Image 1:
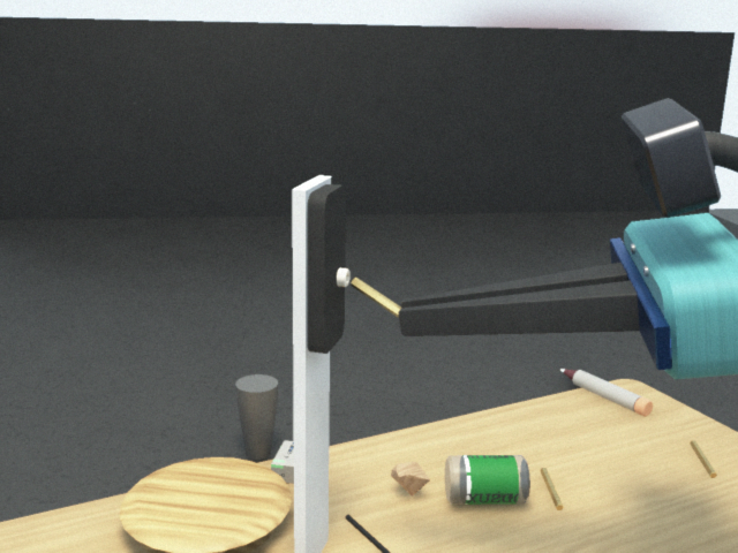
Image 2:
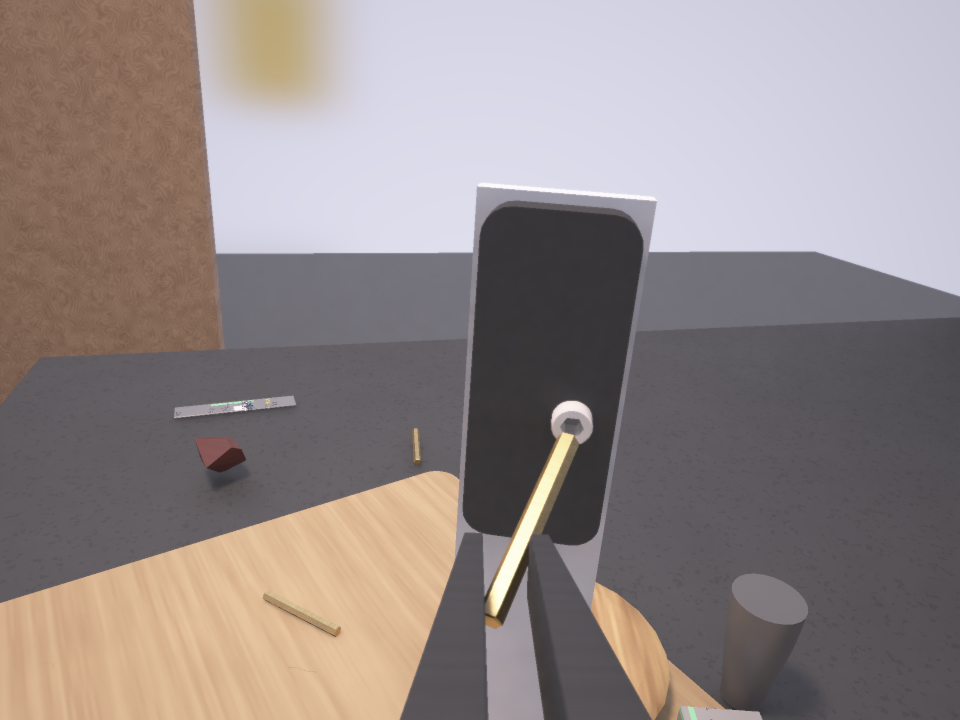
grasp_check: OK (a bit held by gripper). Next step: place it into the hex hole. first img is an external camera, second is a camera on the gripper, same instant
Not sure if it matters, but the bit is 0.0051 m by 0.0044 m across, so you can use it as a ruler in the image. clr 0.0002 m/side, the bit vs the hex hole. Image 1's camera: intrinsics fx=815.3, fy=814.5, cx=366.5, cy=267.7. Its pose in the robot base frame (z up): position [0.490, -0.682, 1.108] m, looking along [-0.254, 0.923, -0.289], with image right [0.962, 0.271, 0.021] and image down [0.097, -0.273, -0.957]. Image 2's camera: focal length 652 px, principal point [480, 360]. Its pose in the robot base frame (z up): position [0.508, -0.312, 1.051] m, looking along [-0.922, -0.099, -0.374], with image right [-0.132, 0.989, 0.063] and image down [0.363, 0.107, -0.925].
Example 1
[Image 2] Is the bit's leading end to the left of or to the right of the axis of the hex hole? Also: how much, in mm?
0.7 mm left
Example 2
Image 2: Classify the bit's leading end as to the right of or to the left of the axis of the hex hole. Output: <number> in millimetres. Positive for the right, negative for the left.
-0.7
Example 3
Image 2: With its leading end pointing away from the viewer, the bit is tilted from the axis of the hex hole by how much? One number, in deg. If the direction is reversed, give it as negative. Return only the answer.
-21
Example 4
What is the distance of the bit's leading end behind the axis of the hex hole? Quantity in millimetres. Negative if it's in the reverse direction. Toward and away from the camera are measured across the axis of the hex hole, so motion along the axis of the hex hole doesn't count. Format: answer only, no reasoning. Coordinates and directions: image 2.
1.2
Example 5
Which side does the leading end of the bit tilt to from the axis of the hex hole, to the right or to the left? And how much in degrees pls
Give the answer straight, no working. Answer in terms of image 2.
18° right
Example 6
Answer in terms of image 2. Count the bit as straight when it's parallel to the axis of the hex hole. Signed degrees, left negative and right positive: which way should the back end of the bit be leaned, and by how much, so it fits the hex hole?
+18°
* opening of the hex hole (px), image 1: [347, 277]
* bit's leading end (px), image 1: [353, 281]
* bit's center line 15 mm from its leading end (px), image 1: [376, 296]
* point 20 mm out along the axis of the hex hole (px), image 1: [385, 281]
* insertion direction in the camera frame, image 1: [-0.96, -0.10, 0.25]
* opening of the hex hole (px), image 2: [571, 427]
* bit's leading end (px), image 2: [568, 439]
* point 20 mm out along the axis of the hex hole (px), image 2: [571, 475]
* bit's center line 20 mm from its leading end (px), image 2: [537, 511]
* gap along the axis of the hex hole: 3.2 mm
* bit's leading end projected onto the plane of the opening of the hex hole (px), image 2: [568, 432]
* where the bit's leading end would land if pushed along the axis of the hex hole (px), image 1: [347, 280]
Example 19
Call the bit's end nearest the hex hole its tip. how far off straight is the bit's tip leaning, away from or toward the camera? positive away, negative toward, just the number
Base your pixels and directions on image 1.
+9°
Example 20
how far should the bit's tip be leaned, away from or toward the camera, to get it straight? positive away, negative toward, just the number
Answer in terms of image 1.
-9°
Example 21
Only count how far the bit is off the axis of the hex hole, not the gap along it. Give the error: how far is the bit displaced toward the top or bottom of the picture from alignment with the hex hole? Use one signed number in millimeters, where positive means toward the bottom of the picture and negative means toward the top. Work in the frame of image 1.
+1.4 mm
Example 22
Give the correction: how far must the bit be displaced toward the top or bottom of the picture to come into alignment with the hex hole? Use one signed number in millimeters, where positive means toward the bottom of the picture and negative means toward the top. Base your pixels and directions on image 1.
-1.4 mm
